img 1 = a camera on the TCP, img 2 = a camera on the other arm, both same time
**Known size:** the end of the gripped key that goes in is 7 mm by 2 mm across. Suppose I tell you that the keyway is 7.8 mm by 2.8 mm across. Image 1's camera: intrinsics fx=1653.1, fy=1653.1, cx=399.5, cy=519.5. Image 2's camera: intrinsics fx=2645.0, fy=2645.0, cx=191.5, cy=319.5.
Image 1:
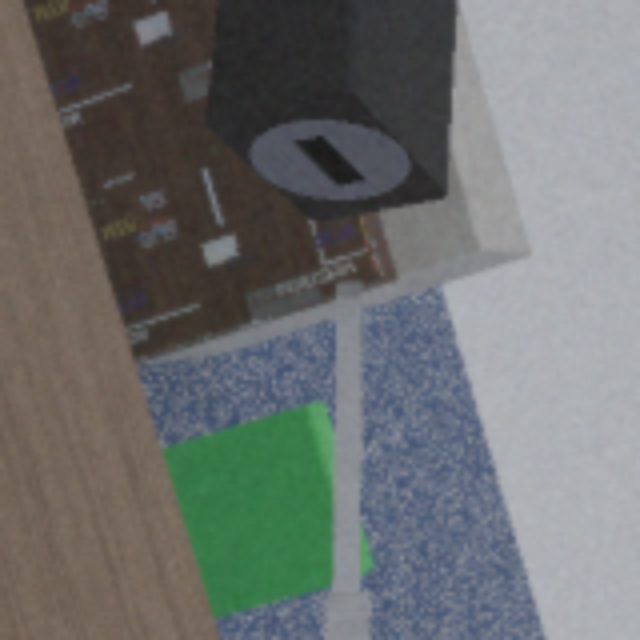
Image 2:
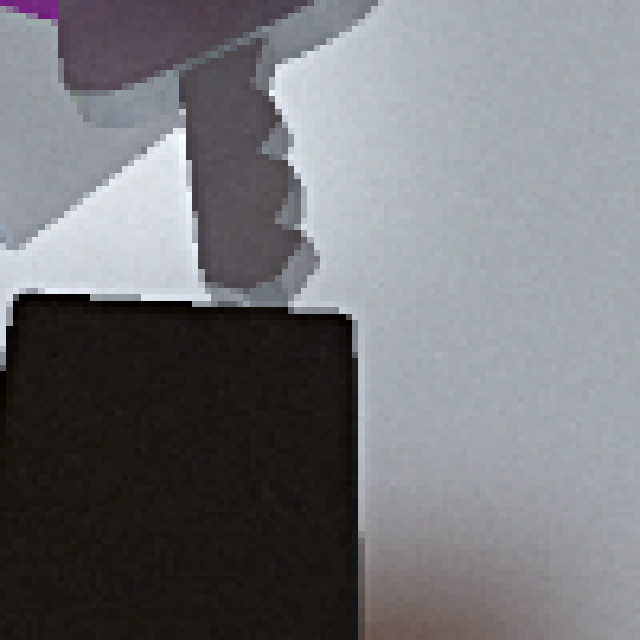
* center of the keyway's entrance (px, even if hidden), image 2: [178, 398]
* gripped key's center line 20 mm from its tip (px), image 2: [241, 131]
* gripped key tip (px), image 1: [349, 288]
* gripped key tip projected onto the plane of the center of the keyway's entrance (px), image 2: [265, 403]
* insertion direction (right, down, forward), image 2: [-0.04, 0.62, -0.78]
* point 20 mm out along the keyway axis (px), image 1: [312, 390]
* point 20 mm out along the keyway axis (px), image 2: [192, 183]
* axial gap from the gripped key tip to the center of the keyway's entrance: 9 mm
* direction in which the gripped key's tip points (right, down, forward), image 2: [0.06, 0.53, -0.84]
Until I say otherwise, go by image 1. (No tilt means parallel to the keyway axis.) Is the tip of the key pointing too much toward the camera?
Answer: No
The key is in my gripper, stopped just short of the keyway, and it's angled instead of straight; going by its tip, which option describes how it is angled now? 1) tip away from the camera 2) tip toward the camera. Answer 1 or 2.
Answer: 1
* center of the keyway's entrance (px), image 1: [330, 161]
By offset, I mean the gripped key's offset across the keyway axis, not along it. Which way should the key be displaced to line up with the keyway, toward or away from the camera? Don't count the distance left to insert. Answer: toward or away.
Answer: toward
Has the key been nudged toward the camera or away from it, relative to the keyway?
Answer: Away from it
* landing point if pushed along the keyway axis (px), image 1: [356, 187]
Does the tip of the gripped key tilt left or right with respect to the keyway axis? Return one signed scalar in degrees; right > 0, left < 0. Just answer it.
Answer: -3
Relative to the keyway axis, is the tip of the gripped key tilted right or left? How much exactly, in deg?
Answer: 3° left
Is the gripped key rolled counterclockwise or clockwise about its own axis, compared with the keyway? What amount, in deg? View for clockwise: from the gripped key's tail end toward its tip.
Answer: 28° clockwise
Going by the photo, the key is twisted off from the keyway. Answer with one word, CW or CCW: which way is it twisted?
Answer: CW
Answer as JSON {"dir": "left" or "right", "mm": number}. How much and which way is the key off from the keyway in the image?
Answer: {"dir": "right", "mm": 2}
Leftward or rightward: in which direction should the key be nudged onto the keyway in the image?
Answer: Leftward
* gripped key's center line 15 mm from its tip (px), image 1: [347, 452]
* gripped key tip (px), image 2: [267, 297]
